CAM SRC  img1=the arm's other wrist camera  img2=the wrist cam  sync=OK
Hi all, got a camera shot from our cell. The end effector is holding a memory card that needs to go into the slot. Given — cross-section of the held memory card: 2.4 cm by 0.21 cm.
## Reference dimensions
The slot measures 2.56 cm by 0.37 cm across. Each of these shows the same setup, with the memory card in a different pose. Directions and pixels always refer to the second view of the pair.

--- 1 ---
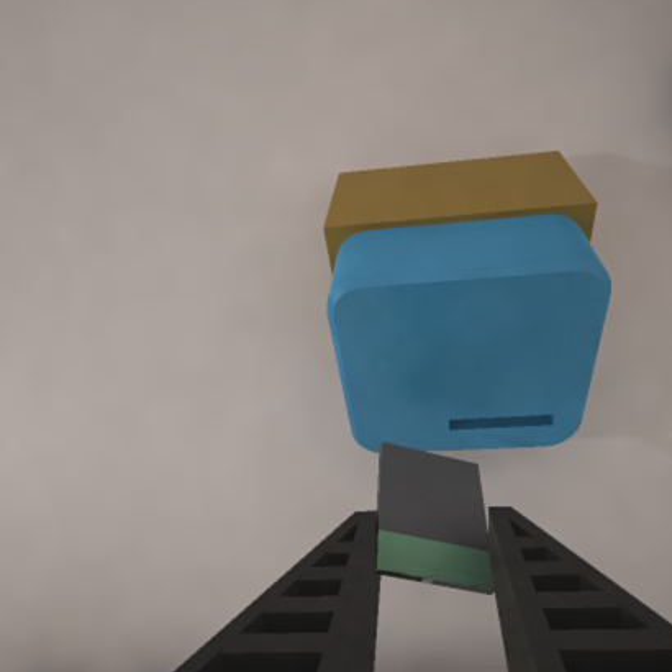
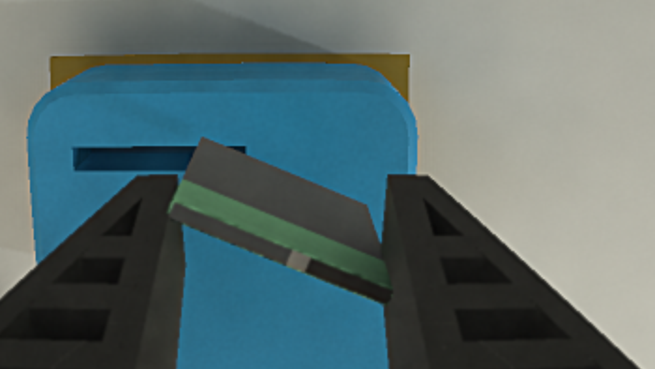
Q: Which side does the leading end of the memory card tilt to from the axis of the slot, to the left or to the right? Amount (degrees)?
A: 0°
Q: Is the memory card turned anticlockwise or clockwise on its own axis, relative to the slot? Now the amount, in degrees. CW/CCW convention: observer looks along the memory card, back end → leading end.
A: Clockwise, 23°
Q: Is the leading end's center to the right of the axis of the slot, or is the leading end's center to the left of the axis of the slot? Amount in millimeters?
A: Right, 18.0 mm
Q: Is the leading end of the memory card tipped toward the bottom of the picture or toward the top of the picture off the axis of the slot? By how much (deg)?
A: 0°
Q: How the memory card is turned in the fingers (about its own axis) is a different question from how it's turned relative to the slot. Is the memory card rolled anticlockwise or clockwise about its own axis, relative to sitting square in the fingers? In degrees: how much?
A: Clockwise, 23°
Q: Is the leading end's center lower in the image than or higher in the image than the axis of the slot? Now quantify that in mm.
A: Lower, 0.4 mm
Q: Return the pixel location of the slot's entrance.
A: (158, 158)
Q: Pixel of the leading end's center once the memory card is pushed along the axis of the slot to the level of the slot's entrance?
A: (282, 160)

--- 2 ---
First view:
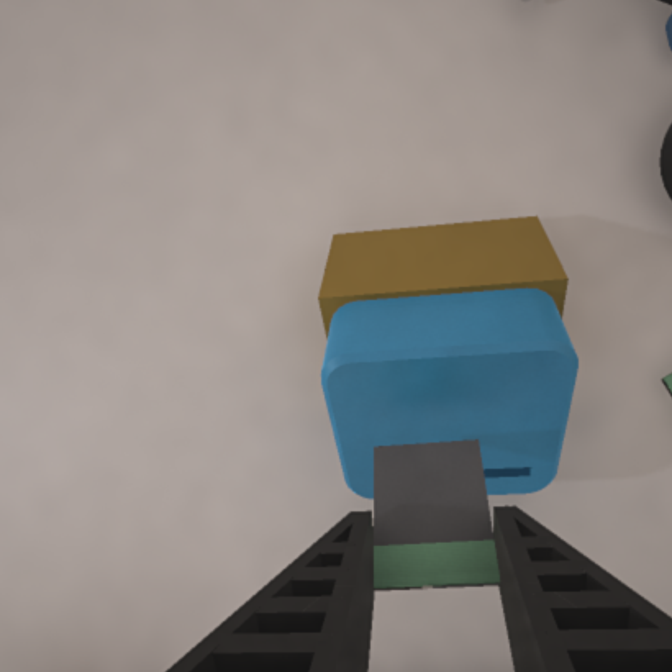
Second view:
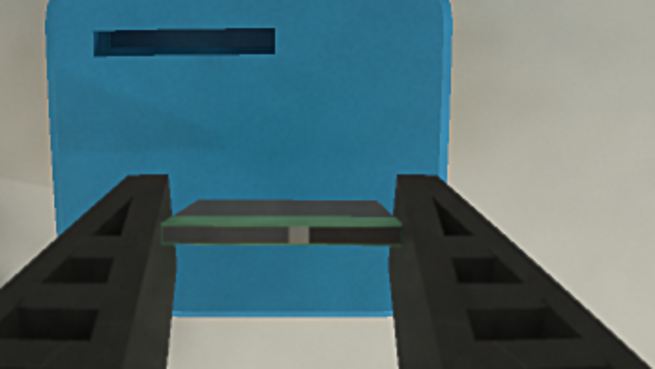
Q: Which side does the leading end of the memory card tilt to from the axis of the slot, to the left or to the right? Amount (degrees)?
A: Right, 1°
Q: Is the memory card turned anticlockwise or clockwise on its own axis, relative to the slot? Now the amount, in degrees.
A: 0°
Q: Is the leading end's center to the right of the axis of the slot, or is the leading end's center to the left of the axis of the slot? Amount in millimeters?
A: Right, 14.5 mm
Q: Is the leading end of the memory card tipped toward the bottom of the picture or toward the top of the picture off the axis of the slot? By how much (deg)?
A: Down, 11°
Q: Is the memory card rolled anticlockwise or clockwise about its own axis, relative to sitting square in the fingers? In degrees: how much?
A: 0°
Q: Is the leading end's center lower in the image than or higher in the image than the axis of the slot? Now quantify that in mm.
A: Lower, 21.5 mm
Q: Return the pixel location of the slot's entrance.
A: (183, 42)
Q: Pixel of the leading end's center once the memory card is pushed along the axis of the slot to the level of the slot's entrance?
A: (287, 191)

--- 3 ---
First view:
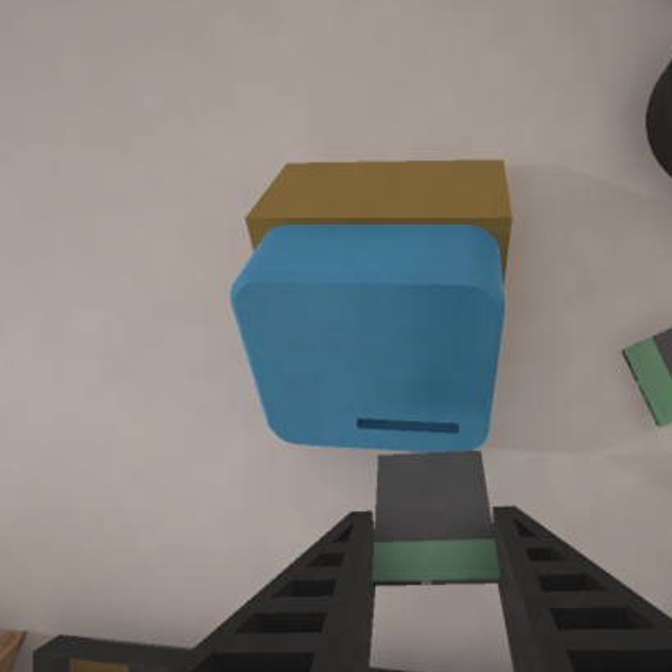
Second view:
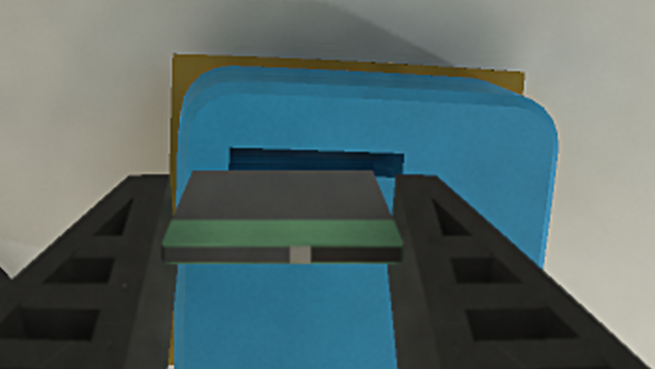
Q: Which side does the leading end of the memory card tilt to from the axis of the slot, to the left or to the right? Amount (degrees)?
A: Right, 5°
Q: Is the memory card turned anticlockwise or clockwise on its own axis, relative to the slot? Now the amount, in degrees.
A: Anticlockwise, 3°
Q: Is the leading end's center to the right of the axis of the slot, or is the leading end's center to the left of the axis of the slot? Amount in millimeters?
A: Left, 5.9 mm
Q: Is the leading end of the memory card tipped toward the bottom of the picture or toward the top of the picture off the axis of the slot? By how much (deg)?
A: Up, 1°
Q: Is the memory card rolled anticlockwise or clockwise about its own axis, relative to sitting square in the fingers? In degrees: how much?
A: 0°
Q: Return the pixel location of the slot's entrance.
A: (317, 162)
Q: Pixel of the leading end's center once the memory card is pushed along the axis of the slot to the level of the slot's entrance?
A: (276, 162)

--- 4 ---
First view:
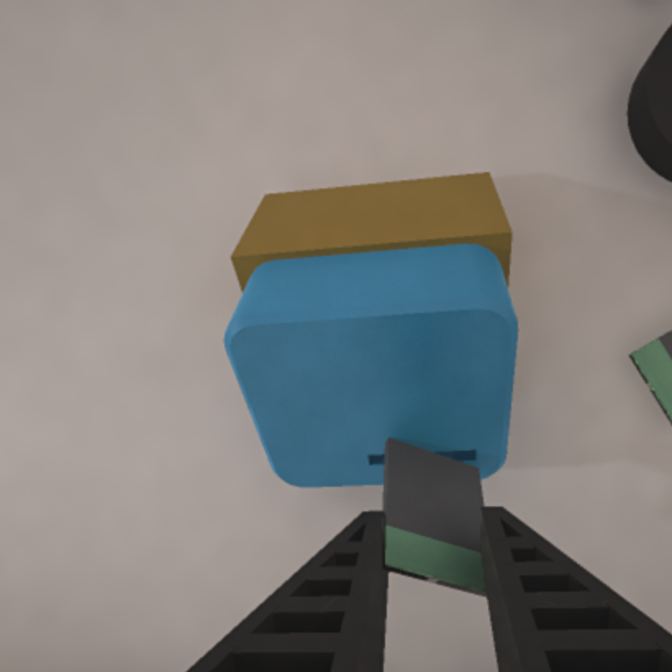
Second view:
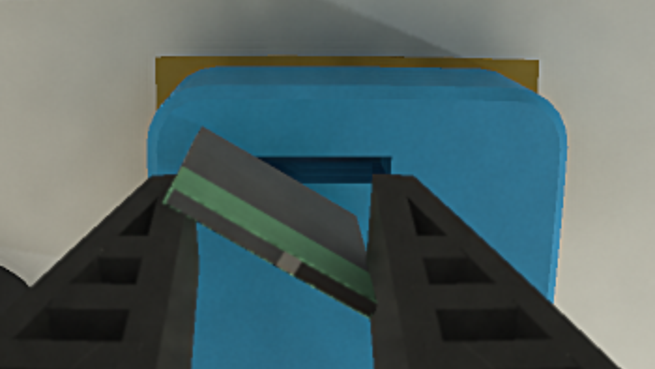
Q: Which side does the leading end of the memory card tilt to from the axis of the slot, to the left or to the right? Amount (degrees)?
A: 0°
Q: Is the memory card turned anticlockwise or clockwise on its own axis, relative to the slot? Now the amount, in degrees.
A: Clockwise, 31°
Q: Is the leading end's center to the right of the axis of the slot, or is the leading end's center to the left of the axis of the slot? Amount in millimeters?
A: Left, 2.7 mm
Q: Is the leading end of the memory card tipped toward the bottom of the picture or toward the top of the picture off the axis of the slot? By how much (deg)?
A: 0°
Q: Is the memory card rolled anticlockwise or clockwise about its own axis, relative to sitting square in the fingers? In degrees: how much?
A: Clockwise, 31°
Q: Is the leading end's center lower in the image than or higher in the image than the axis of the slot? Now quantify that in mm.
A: Lower, 1.0 mm
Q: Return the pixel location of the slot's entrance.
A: (296, 170)
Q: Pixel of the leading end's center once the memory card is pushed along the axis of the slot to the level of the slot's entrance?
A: (276, 177)

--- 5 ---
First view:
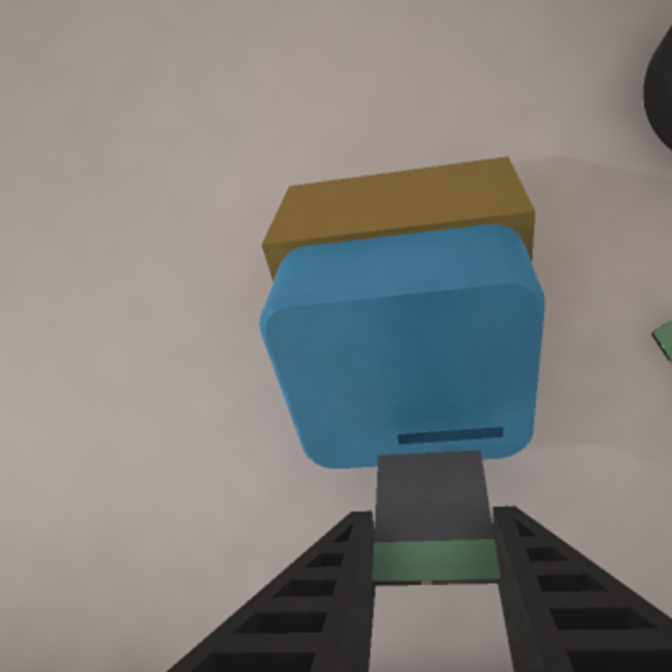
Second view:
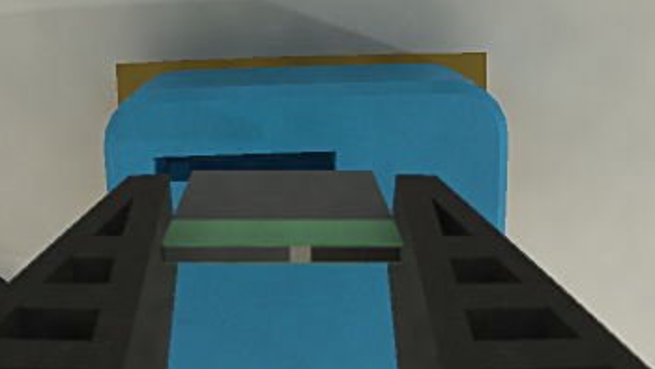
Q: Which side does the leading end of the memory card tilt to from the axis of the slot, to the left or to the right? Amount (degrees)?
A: 0°
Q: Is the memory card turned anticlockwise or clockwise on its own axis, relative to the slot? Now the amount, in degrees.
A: Clockwise, 2°
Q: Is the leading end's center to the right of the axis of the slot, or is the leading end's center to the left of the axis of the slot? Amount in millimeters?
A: Right, 5.3 mm
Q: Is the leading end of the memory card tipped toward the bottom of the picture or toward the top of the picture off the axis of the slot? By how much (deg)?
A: 0°
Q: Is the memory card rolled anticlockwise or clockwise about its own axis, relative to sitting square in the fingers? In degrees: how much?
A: 0°
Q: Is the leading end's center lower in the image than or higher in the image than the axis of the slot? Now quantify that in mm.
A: Lower, 0.1 mm
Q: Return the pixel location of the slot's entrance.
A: (244, 166)
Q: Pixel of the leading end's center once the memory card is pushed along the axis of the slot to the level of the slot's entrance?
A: (282, 167)
